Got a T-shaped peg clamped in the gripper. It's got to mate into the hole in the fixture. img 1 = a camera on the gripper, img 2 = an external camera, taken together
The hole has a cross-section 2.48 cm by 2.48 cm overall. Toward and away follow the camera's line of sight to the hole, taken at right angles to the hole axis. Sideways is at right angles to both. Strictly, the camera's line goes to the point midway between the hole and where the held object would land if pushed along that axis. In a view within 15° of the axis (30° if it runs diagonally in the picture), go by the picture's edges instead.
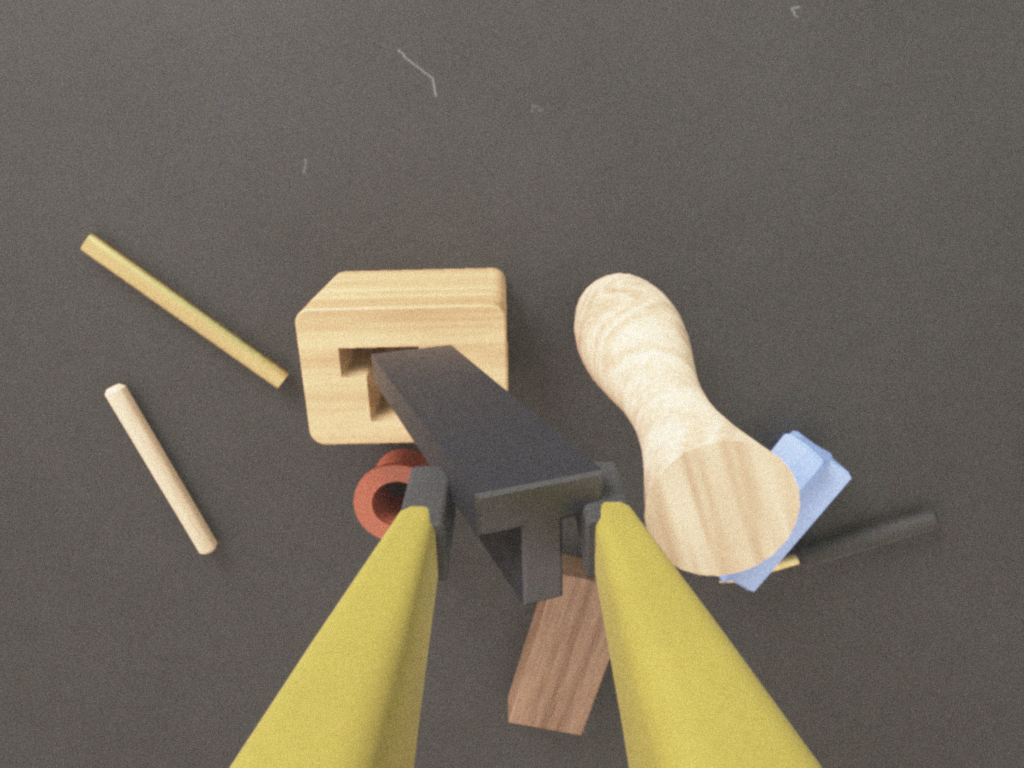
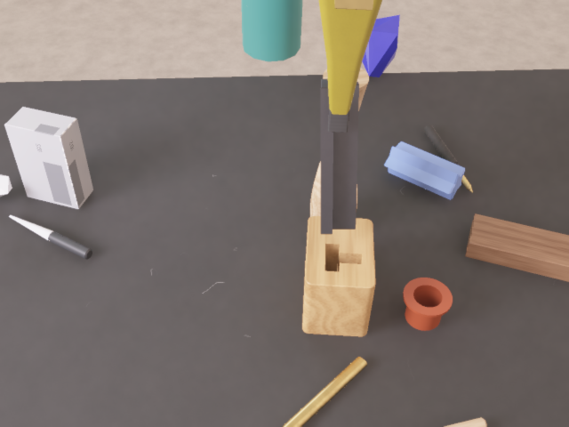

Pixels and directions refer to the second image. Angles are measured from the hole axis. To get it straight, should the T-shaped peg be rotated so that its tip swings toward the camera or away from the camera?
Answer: Away from the camera

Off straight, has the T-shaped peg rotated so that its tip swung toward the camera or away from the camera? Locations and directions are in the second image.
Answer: Toward the camera

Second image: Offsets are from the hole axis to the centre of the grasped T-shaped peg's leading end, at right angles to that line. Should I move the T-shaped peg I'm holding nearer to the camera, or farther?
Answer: I should move it nearer.

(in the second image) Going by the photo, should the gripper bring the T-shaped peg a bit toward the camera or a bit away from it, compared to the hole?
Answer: A bit toward the camera, 11.8 mm.

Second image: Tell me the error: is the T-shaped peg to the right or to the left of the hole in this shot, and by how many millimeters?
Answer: To the left, 6.2 millimeters

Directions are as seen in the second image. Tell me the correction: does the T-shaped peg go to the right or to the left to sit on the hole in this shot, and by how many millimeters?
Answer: To the right, 6.2 millimeters

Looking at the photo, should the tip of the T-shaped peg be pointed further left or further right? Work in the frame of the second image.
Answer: It should be pointed further left.

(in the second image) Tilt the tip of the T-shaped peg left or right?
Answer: Left

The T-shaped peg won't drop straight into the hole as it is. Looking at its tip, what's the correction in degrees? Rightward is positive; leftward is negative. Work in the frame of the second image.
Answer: -5°
